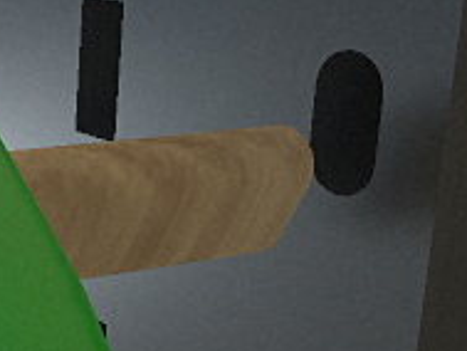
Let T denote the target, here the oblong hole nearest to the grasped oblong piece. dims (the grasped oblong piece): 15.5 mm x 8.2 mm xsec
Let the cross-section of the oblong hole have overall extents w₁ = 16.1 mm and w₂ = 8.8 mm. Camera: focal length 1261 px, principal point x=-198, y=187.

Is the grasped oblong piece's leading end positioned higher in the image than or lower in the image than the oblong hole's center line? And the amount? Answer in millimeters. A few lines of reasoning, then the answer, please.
Tip at x=268, y=189, oblong hole at x=344, y=123
Gap along the axis ≈ 7.3 mm
Pushed straight in, it lands at x=315, y=181
Its miss has a component of 53.5 px toward the bottom of the picture
Scale that way ≈ 9.04 px/mm
Offset = 53.5 / 9.04 = 5.9 mm
=> Lower, 5.9 mm
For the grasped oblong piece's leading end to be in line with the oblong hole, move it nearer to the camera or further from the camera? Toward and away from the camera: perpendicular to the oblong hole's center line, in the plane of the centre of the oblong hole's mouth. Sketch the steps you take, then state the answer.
Tip at x=268, y=189, oblong hole at x=344, y=123
Gap along the axis ≈ 7.3 mm
Pushed straight in, it lands at x=315, y=181
Its miss has a component of 37.7 px further from the camera
Scale that way ≈ 7.35 px/mm
Offset = 37.7 / 7.35 = 5.1 mm
=> Nearer
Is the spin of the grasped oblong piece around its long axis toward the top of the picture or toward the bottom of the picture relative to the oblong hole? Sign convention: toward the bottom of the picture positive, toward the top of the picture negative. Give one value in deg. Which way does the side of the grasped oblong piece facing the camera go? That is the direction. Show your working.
Across its tip, its midline runs from x=240, y=242 to x=299, y=133
Matched to the oblong hole, that would run from x=260, y=256 to x=276, y=121
So it's rolled about 25° toward the bottom of the picture
=> +25
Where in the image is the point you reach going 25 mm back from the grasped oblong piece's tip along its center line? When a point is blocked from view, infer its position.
x=89, y=212
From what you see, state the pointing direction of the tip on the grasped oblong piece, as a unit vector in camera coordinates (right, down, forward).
[0.89, -0.09, 0.44]
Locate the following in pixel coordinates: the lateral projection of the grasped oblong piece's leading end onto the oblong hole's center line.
x=296, y=130
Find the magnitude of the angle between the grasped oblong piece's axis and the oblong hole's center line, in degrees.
1°
